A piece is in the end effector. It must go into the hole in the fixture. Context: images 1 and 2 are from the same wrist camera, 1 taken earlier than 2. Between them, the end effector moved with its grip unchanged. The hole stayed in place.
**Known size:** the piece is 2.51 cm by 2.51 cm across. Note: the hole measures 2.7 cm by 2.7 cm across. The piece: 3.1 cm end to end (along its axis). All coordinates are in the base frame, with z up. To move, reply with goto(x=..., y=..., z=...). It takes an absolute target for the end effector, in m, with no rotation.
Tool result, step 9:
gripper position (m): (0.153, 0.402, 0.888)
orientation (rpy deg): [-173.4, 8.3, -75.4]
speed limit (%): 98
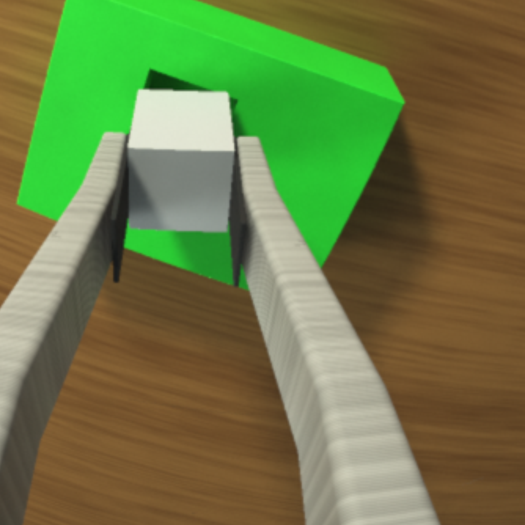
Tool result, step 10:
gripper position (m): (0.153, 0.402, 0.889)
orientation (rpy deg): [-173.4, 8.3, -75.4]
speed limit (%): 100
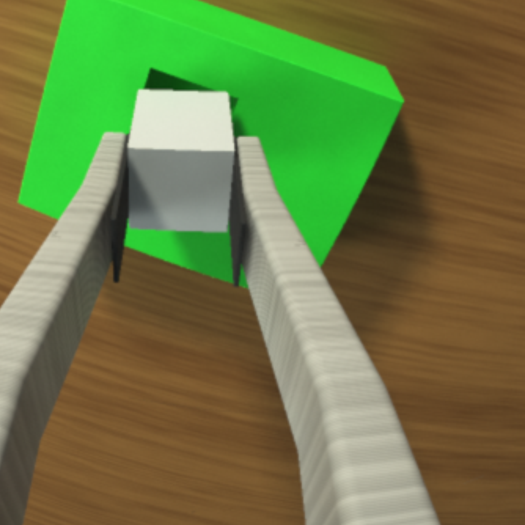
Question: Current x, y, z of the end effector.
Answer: (0.153, 0.402, 0.889)
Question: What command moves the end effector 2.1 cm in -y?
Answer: goto(x=0.153, y=0.381, z=0.889)
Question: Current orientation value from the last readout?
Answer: [-173.4, 8.3, -75.4]
